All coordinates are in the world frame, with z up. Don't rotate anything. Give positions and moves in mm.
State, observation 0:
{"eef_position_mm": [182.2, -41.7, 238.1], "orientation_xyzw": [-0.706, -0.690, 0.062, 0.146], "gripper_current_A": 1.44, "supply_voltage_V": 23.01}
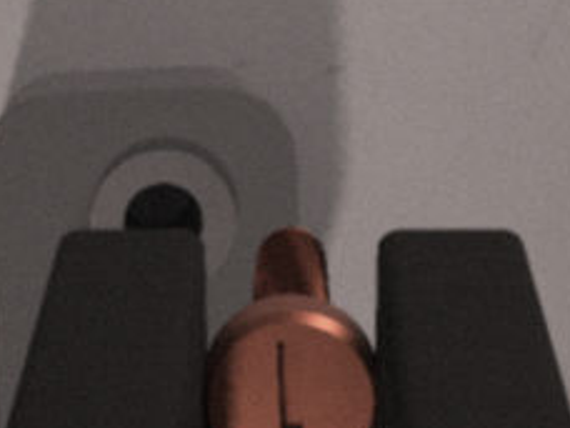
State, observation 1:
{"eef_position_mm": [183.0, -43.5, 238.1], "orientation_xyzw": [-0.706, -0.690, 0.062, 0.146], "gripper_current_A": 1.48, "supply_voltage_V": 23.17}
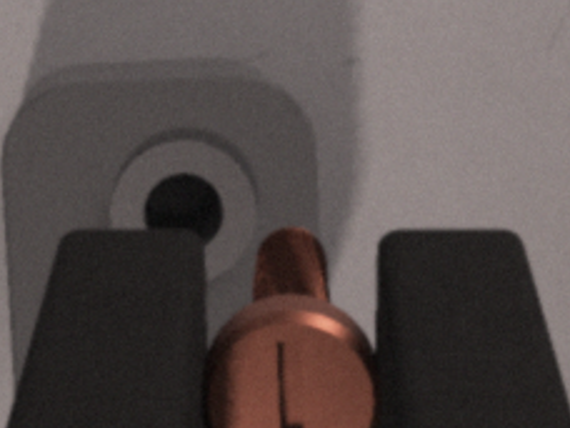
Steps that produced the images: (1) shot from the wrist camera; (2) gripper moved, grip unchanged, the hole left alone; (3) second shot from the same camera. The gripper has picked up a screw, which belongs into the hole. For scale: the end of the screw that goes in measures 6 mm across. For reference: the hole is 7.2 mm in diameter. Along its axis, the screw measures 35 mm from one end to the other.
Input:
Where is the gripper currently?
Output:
[183.0, -43.5, 238.1]
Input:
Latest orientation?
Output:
[-0.706, -0.690, 0.062, 0.146]
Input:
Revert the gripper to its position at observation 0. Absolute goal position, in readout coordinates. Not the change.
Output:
[182.2, -41.7, 238.1]
